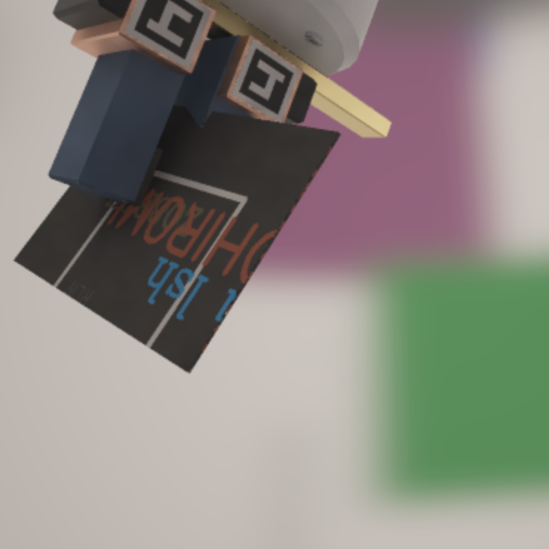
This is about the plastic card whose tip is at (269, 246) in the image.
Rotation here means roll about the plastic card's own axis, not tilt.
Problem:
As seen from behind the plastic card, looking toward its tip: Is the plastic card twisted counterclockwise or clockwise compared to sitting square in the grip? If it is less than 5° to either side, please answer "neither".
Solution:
counterclockwise

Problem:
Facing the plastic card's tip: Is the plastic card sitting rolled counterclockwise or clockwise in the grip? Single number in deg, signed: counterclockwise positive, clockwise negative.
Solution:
-13
